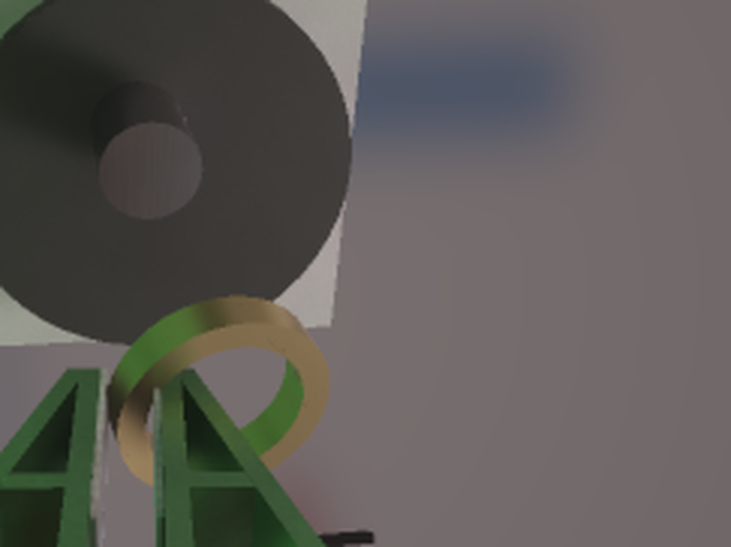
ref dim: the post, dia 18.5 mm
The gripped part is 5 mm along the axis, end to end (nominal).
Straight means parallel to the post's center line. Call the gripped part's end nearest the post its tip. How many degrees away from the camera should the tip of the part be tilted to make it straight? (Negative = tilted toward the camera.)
8.9°
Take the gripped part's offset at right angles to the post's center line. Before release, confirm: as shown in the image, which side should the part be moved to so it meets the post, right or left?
Right
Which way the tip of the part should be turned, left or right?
It should be turned to the right.
